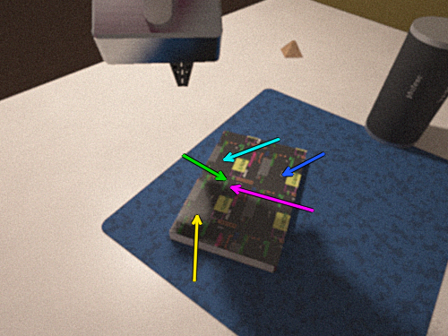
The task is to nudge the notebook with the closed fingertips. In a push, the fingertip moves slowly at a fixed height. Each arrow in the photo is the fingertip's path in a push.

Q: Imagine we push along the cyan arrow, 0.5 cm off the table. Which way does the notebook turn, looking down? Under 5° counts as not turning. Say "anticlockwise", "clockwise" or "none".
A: anticlockwise
